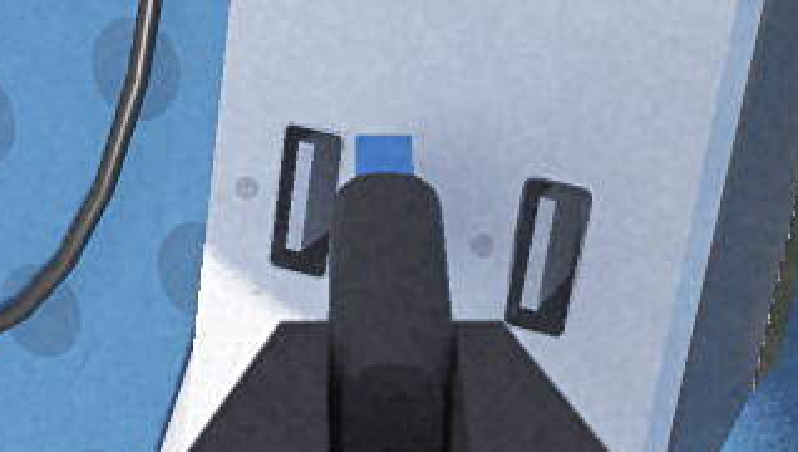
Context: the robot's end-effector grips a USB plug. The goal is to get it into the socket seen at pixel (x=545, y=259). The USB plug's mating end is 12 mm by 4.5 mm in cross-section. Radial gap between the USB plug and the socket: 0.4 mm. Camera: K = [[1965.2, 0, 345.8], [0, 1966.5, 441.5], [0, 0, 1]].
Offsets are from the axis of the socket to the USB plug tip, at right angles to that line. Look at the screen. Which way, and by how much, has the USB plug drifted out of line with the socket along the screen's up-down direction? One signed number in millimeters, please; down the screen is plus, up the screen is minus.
-4.6 mm
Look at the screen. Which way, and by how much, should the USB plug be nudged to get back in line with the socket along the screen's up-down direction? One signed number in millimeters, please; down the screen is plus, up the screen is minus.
+4.6 mm
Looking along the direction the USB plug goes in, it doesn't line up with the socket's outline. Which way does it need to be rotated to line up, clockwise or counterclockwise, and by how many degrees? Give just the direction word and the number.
clockwise 6.1
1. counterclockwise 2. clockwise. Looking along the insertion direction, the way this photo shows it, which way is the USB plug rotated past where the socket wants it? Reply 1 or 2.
1
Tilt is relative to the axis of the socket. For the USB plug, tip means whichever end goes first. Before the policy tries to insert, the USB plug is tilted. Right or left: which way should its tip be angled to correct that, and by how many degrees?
Right, 20.2 degrees
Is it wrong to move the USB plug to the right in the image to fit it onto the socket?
No
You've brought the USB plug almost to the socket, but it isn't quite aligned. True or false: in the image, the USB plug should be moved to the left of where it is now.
False
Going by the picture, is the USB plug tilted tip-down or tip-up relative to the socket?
tip-up
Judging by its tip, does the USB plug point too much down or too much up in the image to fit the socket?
up
